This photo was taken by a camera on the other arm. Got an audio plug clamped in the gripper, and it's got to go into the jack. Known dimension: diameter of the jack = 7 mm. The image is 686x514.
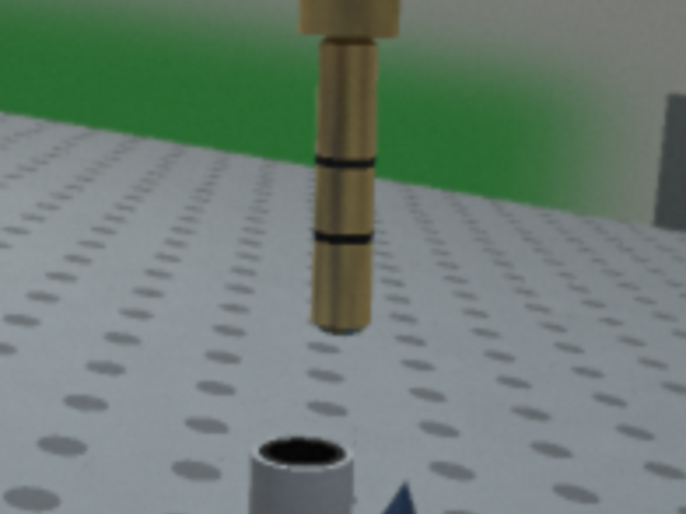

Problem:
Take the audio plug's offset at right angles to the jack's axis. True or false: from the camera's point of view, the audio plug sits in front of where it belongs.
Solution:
False

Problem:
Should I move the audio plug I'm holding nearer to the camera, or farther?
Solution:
I should move it nearer.

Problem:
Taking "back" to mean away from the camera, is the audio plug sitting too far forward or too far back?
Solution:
too far back

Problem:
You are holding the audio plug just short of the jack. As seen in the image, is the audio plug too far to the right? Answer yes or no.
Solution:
Yes

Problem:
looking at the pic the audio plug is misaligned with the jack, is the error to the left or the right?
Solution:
to the right
